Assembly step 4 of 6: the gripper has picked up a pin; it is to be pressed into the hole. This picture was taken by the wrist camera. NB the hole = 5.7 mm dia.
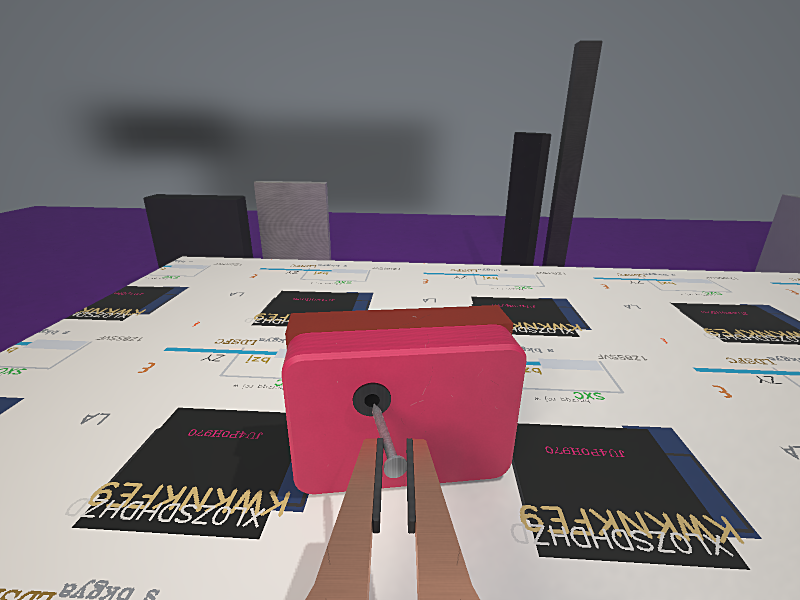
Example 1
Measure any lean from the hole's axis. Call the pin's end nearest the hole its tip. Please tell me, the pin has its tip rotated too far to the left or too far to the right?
Too far to the left.
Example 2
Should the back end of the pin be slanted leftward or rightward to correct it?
It should be slanted leftward.
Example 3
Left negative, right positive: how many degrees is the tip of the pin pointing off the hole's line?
-7°
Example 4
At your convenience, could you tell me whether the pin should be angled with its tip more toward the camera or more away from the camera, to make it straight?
Toward
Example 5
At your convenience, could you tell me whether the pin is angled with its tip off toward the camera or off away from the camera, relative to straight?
Away
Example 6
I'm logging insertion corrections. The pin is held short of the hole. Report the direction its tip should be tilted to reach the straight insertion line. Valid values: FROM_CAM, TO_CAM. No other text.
TO_CAM
